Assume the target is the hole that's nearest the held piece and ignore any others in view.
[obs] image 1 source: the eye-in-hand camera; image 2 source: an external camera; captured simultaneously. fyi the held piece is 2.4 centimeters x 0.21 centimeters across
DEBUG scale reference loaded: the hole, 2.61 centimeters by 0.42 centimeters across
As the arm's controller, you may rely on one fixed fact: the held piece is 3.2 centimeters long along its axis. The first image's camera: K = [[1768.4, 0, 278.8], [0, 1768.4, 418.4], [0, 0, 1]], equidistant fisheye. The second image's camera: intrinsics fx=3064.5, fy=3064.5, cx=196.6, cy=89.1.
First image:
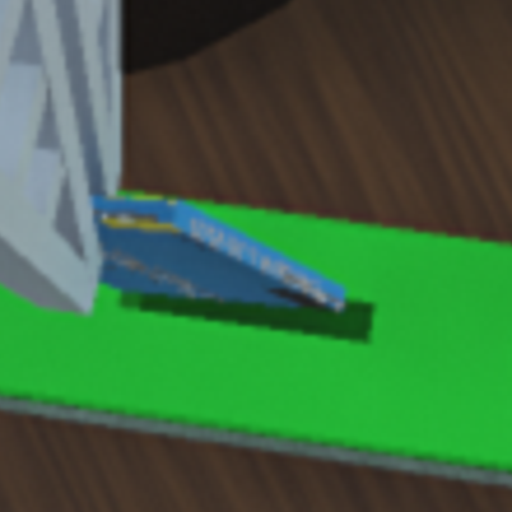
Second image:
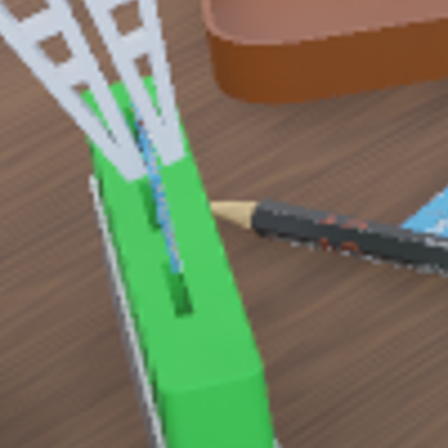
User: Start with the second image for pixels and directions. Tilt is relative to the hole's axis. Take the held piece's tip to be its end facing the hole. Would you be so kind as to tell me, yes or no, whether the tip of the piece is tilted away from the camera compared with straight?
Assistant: Yes

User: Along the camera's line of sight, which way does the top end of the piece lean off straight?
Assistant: Toward the camera

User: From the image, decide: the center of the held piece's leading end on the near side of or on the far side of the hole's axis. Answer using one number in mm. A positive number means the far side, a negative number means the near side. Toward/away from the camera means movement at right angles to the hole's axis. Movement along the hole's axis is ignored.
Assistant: 0.0
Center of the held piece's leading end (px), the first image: [229, 289]
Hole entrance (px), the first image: [245, 305]
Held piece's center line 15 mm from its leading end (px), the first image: [150, 253]
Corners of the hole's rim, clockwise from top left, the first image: [124, 267], [375, 303], [369, 343], [118, 307]
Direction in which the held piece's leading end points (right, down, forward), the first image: [0.43, 0.15, 0.89]
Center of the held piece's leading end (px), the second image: [167, 230]
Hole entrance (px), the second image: [177, 288]
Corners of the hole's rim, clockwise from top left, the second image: [160, 262], [178, 259], [195, 314], [176, 318]
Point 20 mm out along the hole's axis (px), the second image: [163, 209]
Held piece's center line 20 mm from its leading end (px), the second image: [153, 172]
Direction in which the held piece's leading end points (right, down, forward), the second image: [0.14, 0.67, 0.73]
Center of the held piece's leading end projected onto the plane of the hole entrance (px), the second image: [177, 287]
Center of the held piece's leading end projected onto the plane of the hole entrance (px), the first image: [245, 305]

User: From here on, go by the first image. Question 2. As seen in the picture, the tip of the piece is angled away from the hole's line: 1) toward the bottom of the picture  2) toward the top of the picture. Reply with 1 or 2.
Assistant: 1

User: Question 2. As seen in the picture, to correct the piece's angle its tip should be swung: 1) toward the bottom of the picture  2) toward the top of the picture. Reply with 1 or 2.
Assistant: 2
